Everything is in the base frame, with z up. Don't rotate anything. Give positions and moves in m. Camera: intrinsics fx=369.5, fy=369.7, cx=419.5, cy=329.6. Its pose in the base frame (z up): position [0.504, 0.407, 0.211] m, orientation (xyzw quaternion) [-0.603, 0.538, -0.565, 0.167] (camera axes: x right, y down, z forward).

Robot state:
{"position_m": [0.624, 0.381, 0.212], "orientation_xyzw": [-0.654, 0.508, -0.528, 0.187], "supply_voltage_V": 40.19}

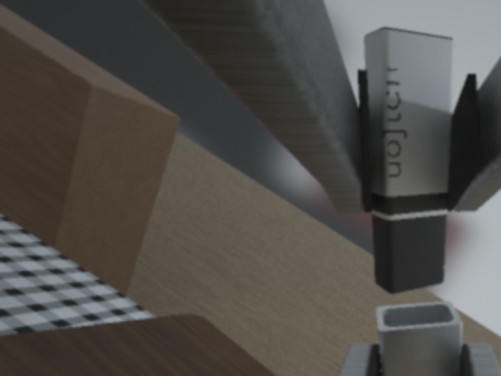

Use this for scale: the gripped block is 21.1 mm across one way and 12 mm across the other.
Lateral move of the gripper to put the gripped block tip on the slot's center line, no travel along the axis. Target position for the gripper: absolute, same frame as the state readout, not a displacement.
[0.625, 0.379, 0.213]
